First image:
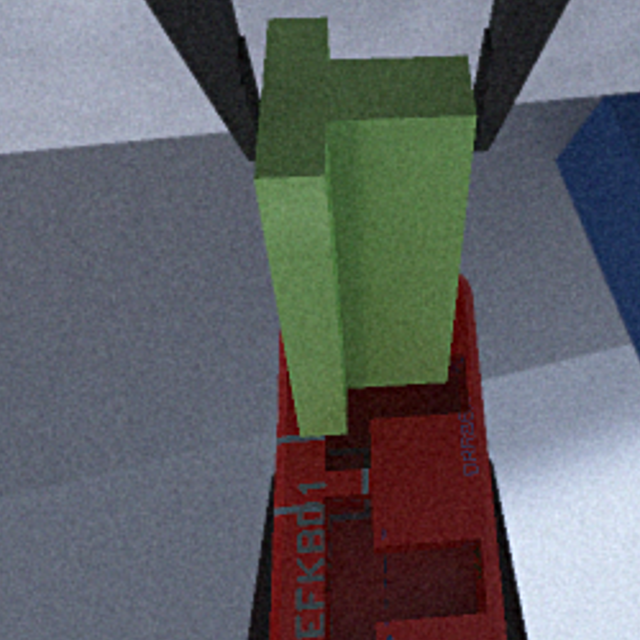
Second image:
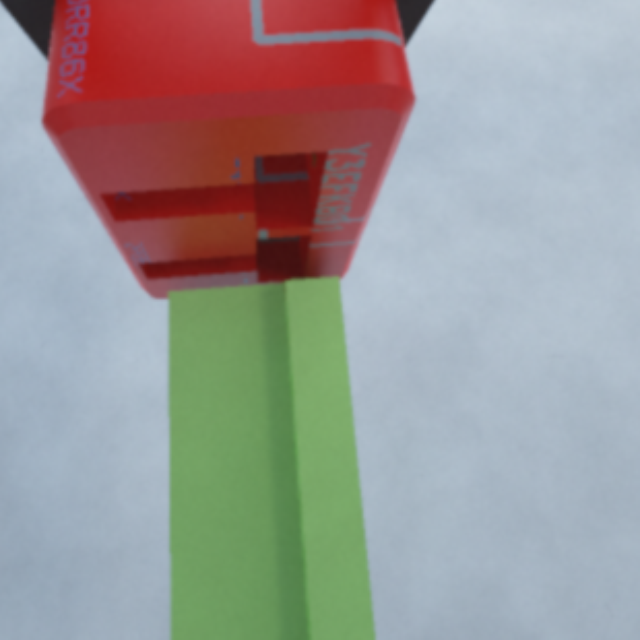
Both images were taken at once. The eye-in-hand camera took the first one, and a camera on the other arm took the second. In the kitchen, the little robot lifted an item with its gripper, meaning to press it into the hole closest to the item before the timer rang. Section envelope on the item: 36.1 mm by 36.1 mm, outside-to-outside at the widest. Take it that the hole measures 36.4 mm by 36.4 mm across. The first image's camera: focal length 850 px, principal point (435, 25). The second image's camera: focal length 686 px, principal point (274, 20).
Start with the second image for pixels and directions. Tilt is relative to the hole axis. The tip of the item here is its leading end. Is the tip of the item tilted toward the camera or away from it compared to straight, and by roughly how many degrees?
Toward the camera, 11°
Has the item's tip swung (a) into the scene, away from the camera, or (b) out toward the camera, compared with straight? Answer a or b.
b
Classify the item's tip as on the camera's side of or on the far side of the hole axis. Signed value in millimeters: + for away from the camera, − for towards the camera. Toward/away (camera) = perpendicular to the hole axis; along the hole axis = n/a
6
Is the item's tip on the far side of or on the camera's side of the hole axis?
Far side
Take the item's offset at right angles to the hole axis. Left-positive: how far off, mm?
-6 mm
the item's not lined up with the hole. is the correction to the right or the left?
to the left
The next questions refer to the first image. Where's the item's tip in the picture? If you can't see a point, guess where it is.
(374, 359)
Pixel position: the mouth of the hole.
(396, 387)
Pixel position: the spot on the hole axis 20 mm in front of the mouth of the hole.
(397, 367)
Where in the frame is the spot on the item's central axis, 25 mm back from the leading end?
(373, 311)
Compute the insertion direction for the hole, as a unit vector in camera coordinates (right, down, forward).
[-0.05, 0.58, 0.81]
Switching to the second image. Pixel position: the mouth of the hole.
(225, 265)
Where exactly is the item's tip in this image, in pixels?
(251, 286)
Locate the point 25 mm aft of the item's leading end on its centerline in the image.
(258, 412)
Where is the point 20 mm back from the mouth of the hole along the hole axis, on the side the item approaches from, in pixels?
(229, 365)
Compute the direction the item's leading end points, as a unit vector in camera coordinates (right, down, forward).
[-0.07, -0.92, 0.39]
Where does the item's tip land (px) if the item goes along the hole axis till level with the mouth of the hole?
(250, 271)
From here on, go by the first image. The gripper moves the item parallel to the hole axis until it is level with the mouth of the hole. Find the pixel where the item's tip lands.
(374, 362)
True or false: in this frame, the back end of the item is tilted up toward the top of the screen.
True
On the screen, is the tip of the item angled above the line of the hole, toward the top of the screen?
No
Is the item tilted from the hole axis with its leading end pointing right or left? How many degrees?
1 deg right
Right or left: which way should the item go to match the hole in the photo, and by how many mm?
Right, 6 mm
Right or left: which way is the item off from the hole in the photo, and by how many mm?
Left, 6 mm
